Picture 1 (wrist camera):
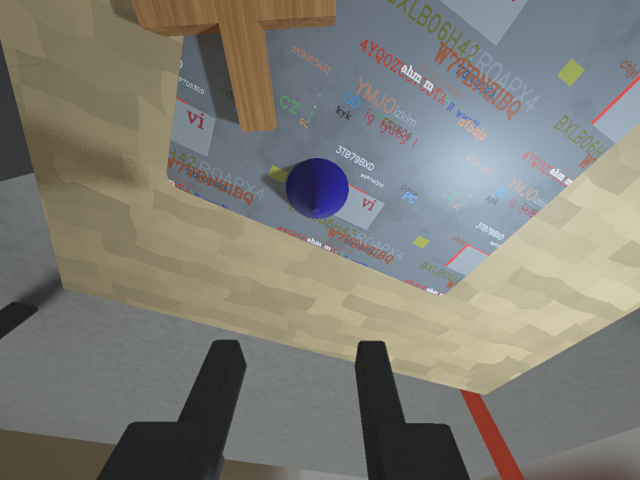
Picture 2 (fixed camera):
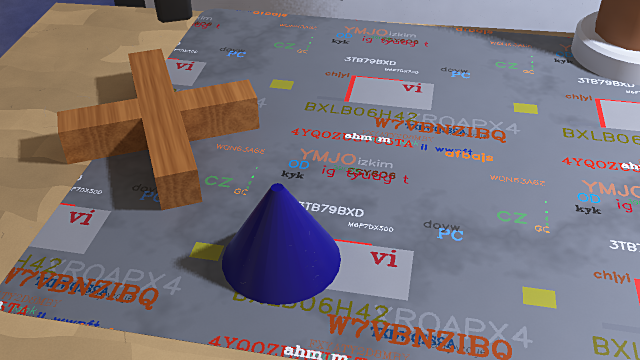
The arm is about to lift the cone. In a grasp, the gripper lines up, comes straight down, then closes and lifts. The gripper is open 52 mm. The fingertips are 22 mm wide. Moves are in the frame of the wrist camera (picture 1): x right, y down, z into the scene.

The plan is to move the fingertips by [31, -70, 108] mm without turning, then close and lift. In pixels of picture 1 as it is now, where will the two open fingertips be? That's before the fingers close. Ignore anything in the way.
[315, 221] and [370, 221]

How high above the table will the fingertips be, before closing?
29 mm

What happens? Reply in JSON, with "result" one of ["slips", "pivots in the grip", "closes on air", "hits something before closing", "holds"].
{"result": "hits something before closing"}
